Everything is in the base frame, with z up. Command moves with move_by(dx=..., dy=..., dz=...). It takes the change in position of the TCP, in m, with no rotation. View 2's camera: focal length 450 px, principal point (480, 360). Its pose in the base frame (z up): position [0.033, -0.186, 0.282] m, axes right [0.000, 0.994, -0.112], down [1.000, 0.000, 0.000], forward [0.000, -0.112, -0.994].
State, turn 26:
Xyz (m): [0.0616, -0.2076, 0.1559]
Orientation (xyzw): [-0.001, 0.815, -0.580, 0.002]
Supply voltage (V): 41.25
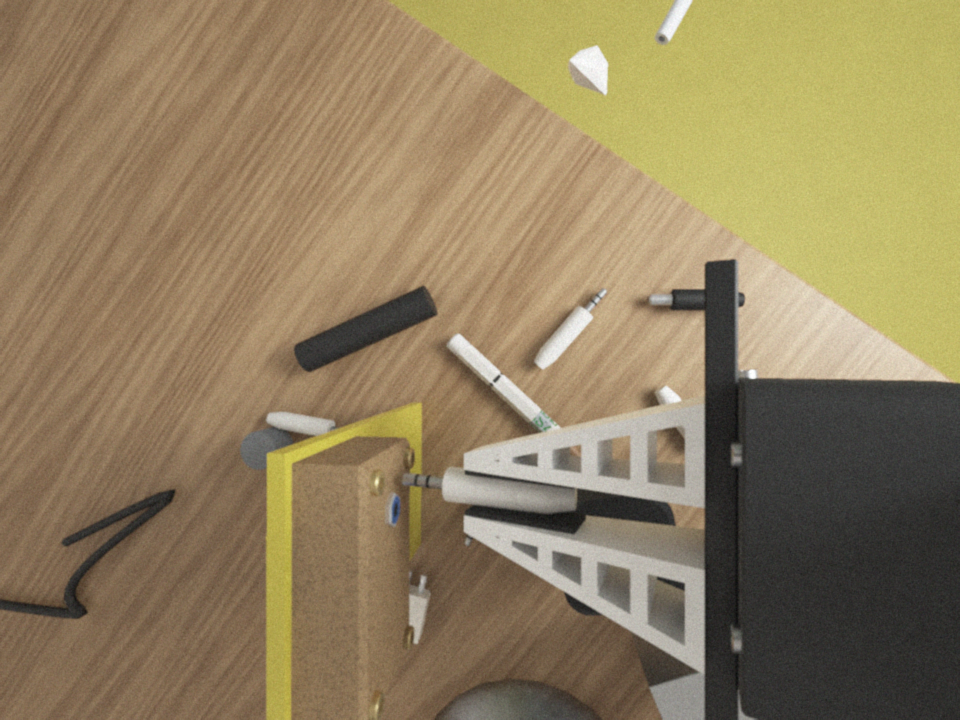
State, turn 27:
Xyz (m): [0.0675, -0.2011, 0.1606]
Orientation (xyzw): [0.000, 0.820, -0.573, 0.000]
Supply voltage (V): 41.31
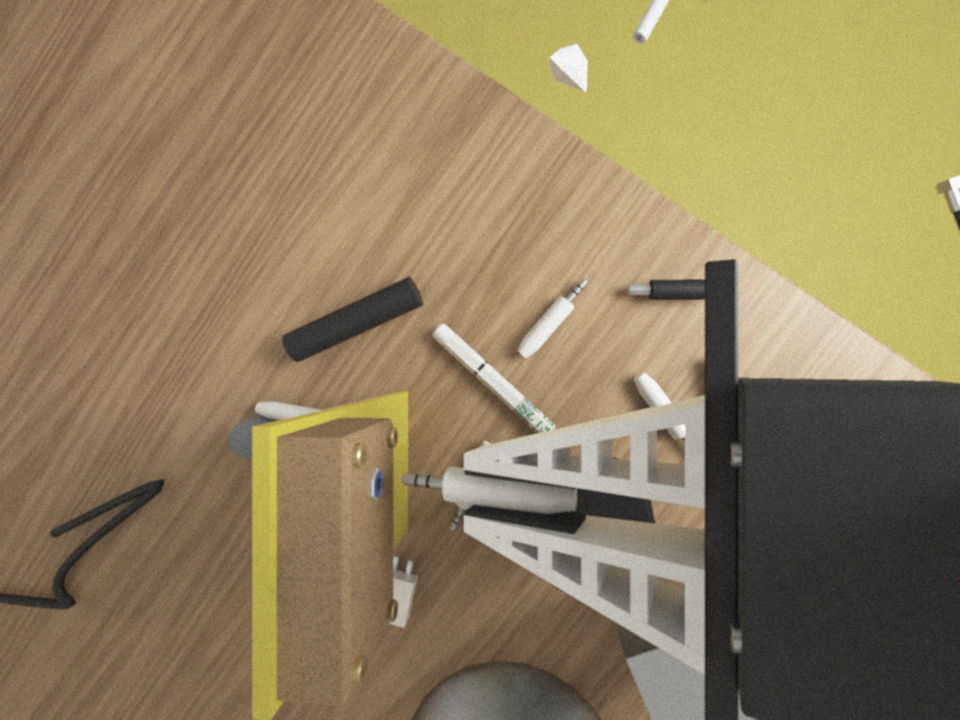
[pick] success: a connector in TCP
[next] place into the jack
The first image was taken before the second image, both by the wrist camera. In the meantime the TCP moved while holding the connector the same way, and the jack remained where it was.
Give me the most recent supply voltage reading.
41.31 V

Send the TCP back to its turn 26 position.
move_by(dx=-0.0059, dy=-0.0065, dz=-0.0047)

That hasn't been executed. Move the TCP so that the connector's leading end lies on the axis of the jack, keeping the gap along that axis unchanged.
move_by(dx=0.0022, dy=0.0000, dz=-0.0013)
